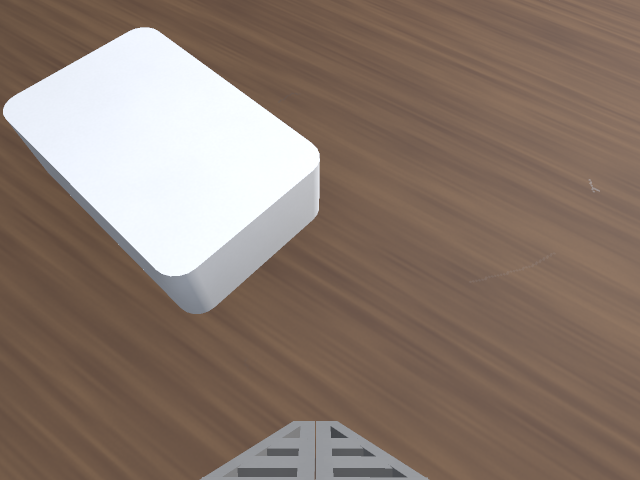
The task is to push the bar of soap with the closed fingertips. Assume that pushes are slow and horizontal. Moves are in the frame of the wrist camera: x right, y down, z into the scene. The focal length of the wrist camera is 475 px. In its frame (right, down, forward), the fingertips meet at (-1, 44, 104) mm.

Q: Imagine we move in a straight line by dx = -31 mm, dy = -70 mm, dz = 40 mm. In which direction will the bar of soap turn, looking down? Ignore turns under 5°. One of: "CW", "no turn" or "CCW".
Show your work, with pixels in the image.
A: The push goes from (315, 441) to (215, 155).
In the image, it goes mostly up.
The center of mass is at (168, 158). Projected to the push's height, it's at (161, 142).
The push's line passes right of the center of mass.
Pushing up, right of the center of mass, turns it counterclockwise.
Answer: CCW
